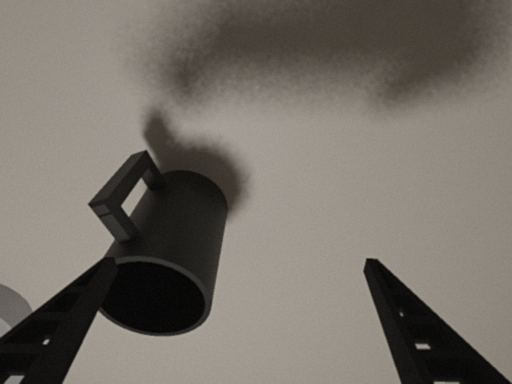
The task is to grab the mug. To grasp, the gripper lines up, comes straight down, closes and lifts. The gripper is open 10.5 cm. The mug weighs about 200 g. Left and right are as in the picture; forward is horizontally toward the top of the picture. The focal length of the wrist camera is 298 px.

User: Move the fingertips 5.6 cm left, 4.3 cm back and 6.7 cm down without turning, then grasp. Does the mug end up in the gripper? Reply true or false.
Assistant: true

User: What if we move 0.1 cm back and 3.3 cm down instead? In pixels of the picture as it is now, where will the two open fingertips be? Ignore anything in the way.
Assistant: (143, 217) and (345, 217)

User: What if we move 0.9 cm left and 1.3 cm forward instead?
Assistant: (84, 239) and (346, 240)

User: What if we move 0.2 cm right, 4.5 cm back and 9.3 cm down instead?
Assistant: (183, 217) and (320, 217)

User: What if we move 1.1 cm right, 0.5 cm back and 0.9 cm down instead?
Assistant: (150, 257) and (380, 258)

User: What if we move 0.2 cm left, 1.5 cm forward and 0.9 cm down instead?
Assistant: (110, 222) and (359, 222)

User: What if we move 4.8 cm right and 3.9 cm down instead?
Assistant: (235, 211) and (435, 212)

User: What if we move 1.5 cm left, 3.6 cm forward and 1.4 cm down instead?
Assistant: (72, 171) and (334, 171)
